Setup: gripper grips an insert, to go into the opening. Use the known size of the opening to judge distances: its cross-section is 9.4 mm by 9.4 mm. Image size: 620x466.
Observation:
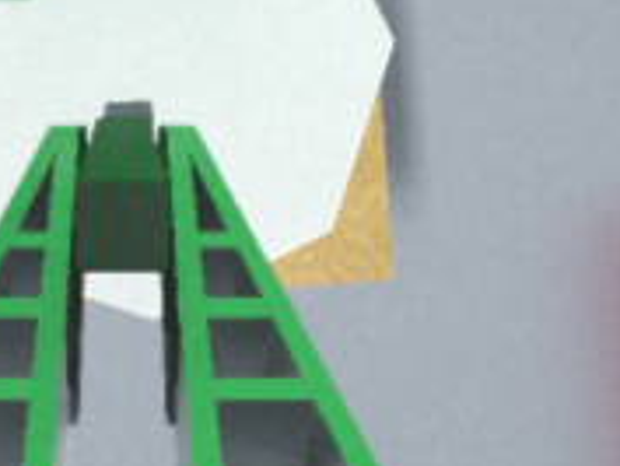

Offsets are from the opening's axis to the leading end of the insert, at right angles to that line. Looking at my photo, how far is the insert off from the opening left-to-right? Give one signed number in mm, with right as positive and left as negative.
-1 mm
